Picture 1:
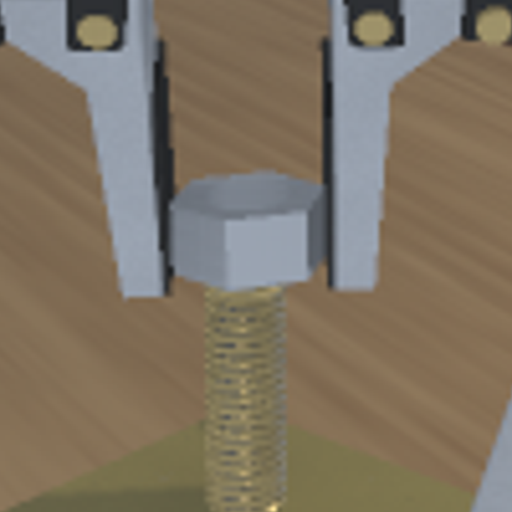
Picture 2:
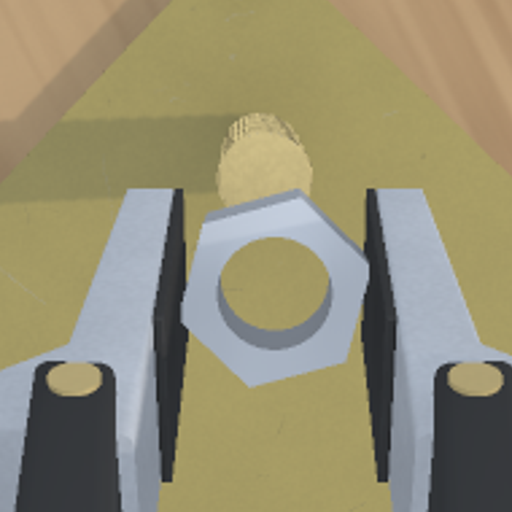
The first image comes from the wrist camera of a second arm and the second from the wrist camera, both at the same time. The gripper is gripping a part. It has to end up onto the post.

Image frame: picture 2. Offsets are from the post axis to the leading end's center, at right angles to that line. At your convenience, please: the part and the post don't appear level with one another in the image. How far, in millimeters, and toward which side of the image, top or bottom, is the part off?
Toward the bottom, 11.0 mm
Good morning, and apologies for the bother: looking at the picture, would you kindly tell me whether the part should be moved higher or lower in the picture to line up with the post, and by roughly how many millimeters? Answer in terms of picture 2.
Higher, by 11.0 mm
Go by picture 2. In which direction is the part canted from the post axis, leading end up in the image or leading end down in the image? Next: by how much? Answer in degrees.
1 degree down
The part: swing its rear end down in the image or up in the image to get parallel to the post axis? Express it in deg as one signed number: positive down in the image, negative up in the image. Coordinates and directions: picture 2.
1
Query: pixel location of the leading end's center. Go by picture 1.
x=250, y=264
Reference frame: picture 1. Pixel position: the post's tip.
x=245, y=279
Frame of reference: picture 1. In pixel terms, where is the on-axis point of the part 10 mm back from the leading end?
x=248, y=196
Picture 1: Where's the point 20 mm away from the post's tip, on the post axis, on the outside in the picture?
x=244, y=149
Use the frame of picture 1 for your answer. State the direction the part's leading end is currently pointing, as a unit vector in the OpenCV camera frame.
[-0.04, 0.95, 0.30]
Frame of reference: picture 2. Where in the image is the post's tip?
x=265, y=179
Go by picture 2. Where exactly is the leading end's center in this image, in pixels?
x=274, y=277
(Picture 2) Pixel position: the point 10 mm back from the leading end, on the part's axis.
x=274, y=293
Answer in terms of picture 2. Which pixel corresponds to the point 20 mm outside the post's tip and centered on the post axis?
x=268, y=200
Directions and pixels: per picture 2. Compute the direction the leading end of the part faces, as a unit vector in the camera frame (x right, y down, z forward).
[0.00, -0.01, 1.00]
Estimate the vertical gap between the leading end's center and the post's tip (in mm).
6.7
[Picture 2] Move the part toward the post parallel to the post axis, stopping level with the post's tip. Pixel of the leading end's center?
x=273, y=267
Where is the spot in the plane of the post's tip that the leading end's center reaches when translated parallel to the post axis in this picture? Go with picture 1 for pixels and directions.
x=251, y=308
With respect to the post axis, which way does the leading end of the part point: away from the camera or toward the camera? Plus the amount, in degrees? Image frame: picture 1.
1 degree toward
